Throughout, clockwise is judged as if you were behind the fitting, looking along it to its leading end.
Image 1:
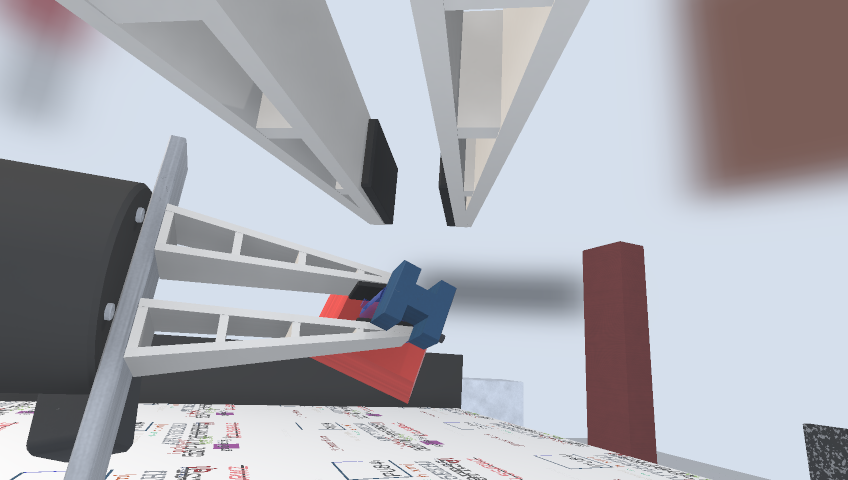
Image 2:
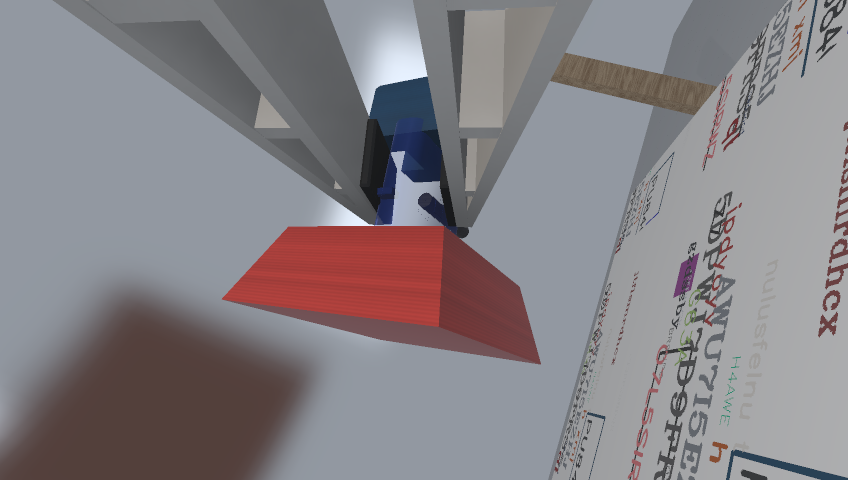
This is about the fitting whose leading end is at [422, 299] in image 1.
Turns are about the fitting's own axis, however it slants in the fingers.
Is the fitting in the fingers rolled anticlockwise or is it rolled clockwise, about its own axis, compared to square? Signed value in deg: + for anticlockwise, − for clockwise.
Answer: +21.7
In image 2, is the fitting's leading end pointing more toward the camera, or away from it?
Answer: Away
